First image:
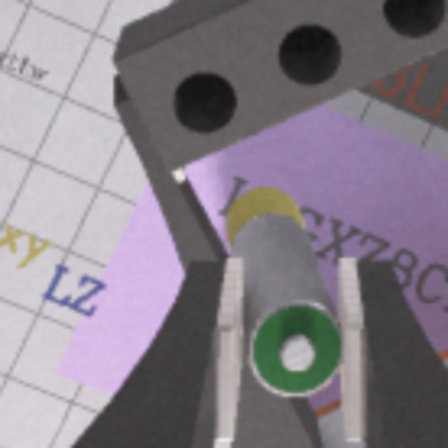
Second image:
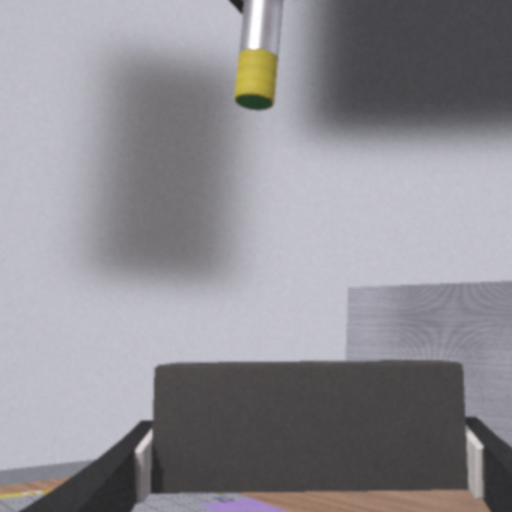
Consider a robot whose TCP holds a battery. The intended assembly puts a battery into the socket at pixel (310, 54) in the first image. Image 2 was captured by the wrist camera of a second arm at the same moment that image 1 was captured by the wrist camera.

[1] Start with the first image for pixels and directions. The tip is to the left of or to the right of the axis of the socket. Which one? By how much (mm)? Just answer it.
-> left, 11 mm

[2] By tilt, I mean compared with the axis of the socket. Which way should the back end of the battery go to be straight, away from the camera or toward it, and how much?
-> Away from the camera, 3 degrees.

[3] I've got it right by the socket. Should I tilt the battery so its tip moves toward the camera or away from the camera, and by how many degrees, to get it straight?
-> Tip toward the camera, 3°

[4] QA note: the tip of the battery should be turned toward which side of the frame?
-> Right

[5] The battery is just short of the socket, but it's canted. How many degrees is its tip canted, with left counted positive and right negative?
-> +4°

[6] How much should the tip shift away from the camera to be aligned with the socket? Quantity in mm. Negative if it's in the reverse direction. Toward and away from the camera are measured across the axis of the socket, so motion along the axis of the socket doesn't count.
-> -5

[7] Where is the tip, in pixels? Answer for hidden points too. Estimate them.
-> x=263, y=223

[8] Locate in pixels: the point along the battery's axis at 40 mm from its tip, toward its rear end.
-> x=293, y=335

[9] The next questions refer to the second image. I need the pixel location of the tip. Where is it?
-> x=254, y=103

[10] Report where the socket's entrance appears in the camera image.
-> x=302, y=362

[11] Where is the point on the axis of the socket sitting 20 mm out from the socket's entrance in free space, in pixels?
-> x=302, y=281

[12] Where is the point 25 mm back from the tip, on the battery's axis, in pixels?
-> x=262, y=16

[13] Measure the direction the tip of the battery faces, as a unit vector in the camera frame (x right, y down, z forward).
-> [-0.07, 0.98, -0.20]

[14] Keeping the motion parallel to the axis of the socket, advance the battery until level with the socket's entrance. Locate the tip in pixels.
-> x=252, y=363

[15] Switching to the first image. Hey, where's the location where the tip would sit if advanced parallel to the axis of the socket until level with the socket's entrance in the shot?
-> x=254, y=90
